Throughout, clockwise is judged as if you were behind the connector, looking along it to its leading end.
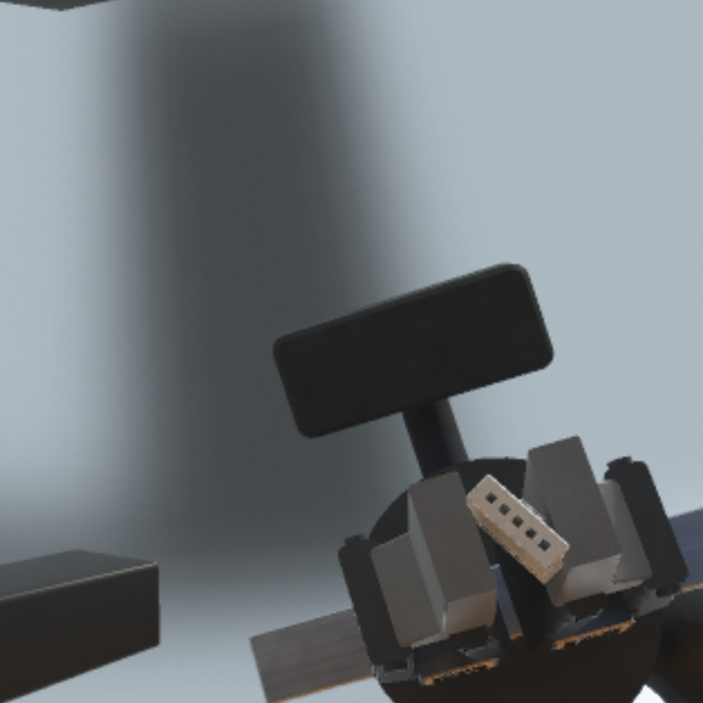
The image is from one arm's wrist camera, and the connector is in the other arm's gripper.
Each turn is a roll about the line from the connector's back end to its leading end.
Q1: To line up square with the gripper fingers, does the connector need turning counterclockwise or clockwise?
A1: Counterclockwise
